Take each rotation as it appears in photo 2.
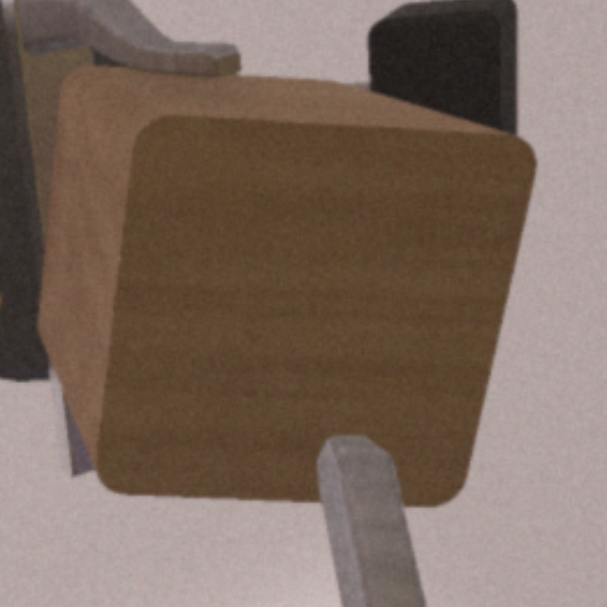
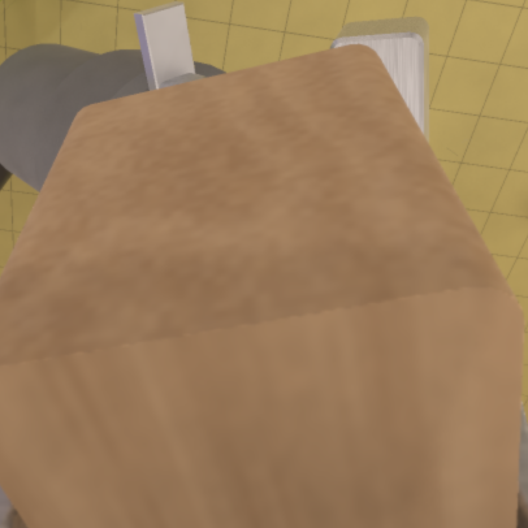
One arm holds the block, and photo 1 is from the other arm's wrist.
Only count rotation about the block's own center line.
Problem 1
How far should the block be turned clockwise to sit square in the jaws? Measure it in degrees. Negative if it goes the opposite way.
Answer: 12.3
